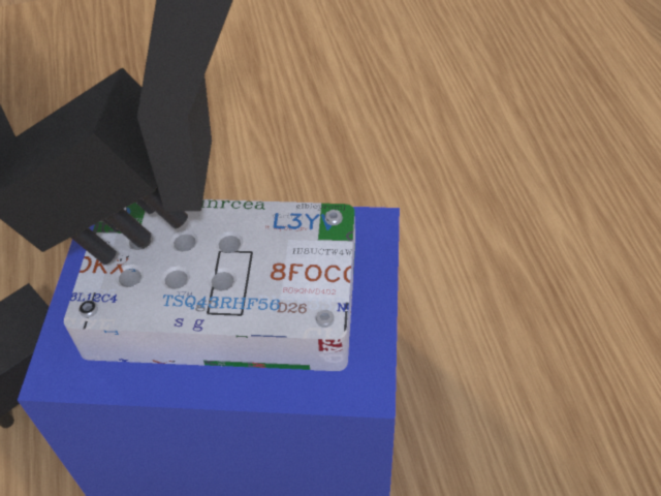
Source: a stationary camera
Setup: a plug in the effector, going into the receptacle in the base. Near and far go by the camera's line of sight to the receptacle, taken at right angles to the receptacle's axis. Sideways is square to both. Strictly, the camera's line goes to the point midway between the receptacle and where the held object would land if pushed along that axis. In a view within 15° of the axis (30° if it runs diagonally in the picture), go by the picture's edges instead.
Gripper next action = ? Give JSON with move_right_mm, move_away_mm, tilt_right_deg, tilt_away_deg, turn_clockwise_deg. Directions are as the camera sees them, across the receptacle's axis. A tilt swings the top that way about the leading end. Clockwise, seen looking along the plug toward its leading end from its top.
{"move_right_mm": 4.7, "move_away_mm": -4.8, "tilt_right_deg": 27, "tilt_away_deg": -20, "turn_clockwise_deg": 3}
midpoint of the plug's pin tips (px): [149, 223]
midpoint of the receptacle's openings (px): [180, 258]
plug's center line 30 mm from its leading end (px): [58, 141]
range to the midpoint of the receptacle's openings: 21.2 cm
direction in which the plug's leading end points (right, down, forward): [0.56, 0.61, 0.56]
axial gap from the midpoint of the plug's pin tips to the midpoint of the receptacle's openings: 0.0112 m
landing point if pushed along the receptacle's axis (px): [158, 250]
